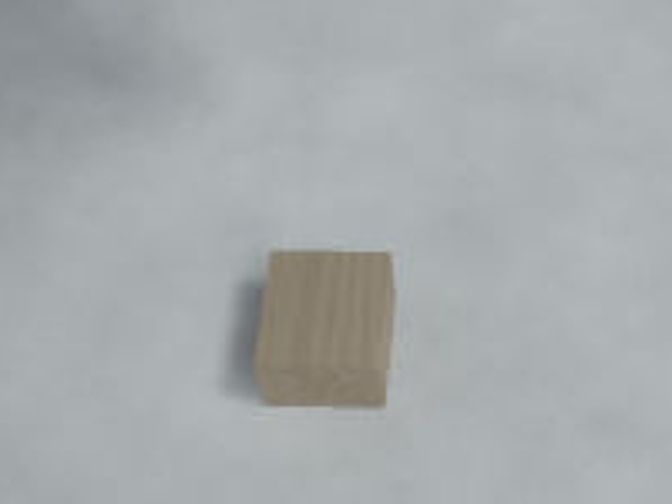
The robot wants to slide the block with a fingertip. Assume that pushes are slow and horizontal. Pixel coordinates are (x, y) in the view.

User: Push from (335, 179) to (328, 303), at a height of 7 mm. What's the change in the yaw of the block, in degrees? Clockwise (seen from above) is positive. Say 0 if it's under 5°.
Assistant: 0
